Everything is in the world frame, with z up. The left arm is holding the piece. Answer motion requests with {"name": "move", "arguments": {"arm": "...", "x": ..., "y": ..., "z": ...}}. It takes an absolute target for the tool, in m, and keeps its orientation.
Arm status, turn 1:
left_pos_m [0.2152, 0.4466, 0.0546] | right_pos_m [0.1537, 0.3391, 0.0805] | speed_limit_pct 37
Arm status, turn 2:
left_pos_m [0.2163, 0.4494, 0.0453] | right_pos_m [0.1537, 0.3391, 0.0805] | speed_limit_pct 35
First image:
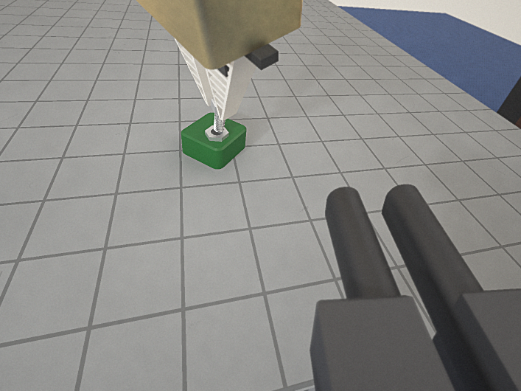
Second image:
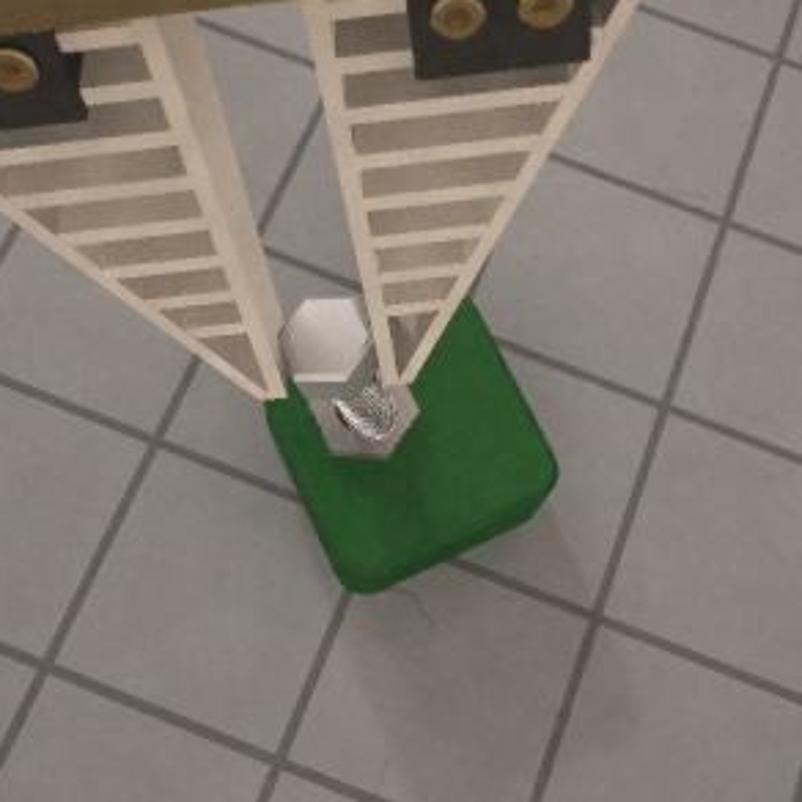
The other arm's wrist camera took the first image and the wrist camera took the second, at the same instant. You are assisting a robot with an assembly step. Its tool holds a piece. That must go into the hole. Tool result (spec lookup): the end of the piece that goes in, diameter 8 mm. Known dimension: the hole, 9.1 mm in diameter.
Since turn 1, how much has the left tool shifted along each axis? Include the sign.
[0.0011, 0.0028, -0.0093]
